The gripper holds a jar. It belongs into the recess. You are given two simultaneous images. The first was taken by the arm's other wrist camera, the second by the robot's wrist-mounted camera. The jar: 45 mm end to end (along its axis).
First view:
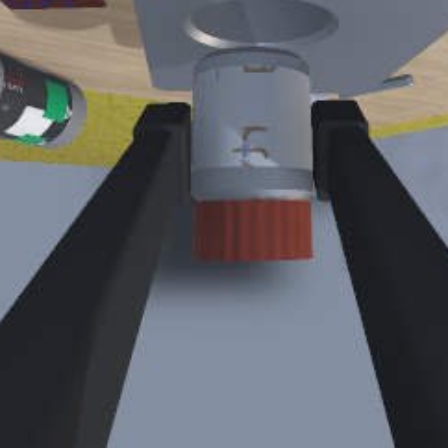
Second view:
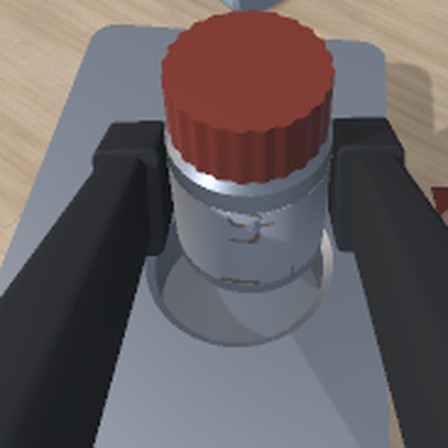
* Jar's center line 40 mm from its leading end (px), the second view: (248, 90)
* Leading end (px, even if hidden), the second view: (250, 233)
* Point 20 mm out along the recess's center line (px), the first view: (262, 107)
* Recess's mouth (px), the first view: (261, 27)
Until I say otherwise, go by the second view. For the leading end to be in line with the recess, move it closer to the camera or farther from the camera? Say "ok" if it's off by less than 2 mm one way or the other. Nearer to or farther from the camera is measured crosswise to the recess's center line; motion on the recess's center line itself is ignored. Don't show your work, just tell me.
ok
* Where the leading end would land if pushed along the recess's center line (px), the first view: (251, 28)
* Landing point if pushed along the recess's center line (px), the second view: (251, 257)
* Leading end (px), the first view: (251, 61)
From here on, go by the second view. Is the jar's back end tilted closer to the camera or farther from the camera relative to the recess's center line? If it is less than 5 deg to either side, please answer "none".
none
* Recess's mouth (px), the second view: (239, 257)
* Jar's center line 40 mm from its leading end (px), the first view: (252, 233)
